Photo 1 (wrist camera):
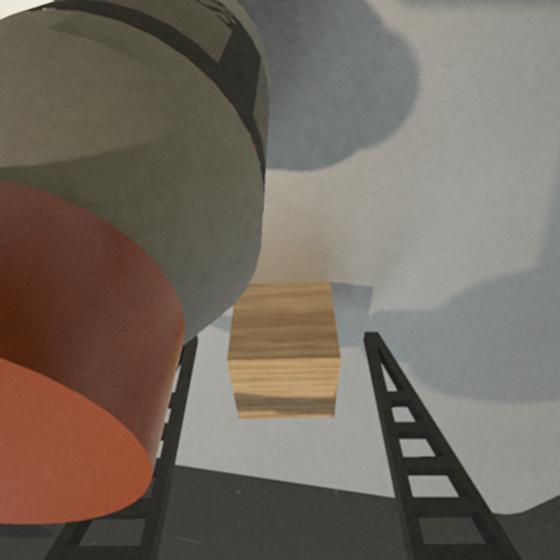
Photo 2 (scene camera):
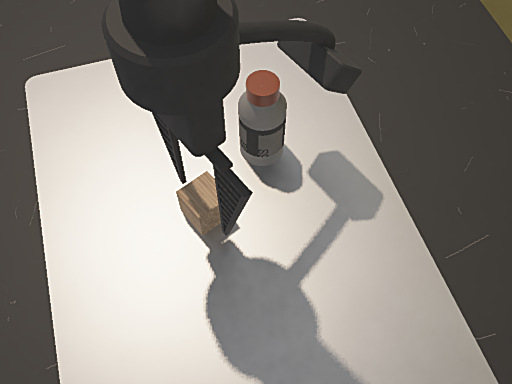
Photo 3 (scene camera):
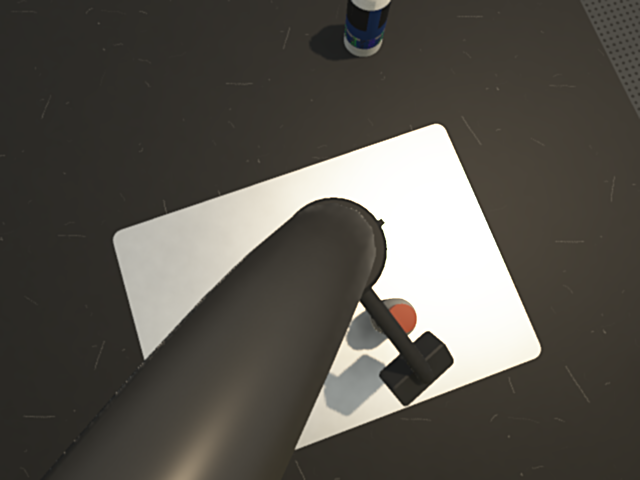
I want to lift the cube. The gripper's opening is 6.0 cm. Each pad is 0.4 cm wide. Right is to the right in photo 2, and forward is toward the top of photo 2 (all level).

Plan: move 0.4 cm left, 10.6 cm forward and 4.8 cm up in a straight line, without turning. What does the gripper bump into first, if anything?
The cube
